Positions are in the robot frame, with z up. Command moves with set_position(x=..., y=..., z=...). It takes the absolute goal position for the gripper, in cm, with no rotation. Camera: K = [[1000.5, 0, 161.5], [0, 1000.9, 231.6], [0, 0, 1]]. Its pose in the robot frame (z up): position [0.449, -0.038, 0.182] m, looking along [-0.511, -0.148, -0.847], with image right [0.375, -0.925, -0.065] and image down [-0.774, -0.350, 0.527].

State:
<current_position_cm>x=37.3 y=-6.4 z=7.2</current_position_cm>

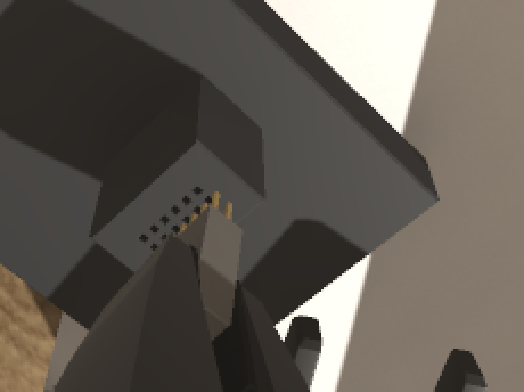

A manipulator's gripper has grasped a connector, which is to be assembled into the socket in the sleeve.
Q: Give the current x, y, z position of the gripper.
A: x=37.3 y=-6.4 z=7.2
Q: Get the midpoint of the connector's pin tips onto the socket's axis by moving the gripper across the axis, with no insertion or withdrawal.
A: set_position(x=36.8, y=-6.2, z=7.2)
